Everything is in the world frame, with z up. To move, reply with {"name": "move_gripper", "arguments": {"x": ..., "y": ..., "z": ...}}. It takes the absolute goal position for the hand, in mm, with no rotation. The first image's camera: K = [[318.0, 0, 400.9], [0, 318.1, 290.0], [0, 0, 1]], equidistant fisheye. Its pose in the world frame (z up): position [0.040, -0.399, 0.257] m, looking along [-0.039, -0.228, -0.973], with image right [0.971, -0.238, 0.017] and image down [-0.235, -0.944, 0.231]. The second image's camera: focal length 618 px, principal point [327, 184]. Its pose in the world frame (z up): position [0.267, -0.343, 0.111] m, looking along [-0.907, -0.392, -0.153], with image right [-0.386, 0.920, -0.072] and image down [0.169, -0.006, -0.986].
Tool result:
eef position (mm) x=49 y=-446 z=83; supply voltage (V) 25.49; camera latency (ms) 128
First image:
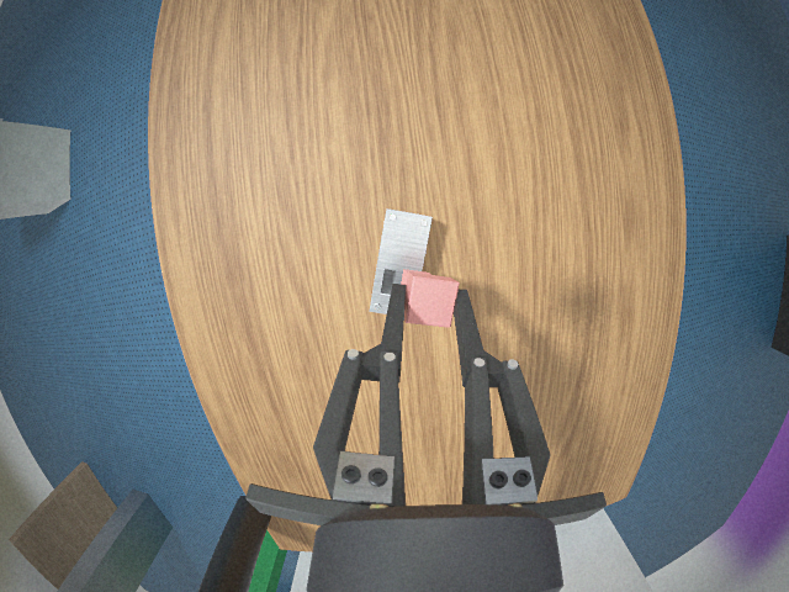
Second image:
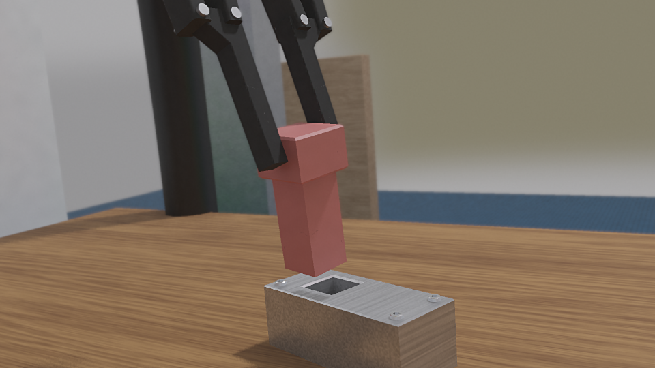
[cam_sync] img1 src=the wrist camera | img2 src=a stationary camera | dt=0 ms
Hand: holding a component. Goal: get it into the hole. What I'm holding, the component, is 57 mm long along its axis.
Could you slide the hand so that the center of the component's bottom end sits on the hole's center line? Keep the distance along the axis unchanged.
{"name": "move_gripper", "arguments": {"x": 35, "y": -445, "z": 83}}
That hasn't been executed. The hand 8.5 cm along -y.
{"name": "move_gripper", "arguments": {"x": 49, "y": -531, "z": 83}}
